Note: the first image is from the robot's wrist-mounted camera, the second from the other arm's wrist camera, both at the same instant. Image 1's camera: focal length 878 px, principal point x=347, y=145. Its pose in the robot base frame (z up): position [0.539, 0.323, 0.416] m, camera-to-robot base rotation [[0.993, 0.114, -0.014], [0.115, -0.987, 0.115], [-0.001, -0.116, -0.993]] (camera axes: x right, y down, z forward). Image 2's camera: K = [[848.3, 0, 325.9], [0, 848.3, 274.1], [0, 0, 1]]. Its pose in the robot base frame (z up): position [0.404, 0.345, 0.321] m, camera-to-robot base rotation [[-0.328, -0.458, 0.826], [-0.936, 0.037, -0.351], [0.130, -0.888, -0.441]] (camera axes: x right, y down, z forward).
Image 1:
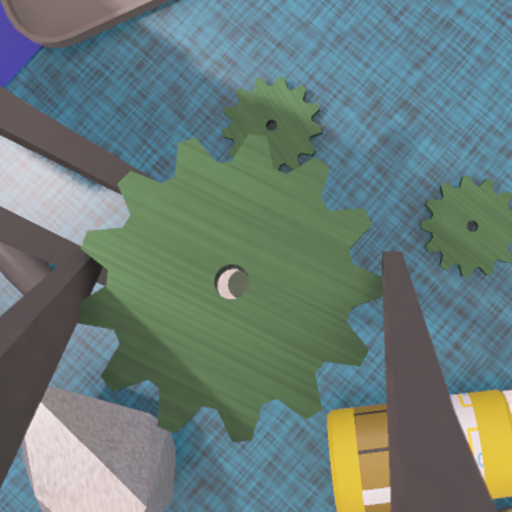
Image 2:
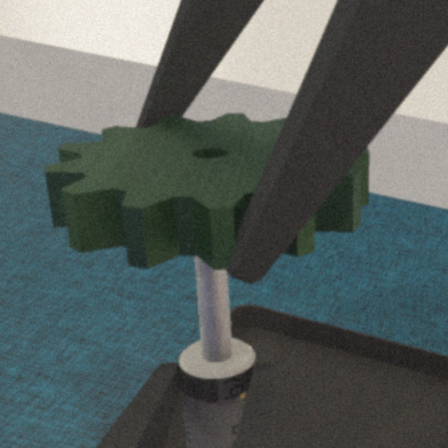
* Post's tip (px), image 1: x=242, y=284
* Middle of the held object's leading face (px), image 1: x=234, y=285
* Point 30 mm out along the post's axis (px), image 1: x=229, y=267
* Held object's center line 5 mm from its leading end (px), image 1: x=232, y=283
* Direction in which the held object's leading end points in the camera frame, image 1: [-0.08, 0.23, 0.97]
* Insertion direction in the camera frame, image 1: [-0.06, 0.23, 0.97]
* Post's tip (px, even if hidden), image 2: x=210, y=249
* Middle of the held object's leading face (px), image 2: x=213, y=205
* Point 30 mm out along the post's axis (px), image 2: x=197, y=56
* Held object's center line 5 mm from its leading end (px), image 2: x=211, y=174
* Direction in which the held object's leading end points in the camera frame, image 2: [0.01, 0.91, 0.42]
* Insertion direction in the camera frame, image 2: [0.00, 0.90, 0.45]
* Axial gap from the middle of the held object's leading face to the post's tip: 7.5 mm
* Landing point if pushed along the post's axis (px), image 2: x=216, y=250
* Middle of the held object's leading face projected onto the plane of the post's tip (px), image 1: x=237, y=288

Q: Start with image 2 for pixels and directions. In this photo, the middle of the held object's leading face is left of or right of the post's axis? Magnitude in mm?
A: Right, 1.0 mm

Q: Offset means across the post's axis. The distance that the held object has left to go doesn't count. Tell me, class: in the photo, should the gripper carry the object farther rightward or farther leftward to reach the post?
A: It should carry it farther leftward.

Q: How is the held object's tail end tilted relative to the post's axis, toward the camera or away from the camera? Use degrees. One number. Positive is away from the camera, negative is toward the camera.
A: 1

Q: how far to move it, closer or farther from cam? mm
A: farther, 0.6 mm

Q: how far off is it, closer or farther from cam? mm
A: closer, 0.6 mm
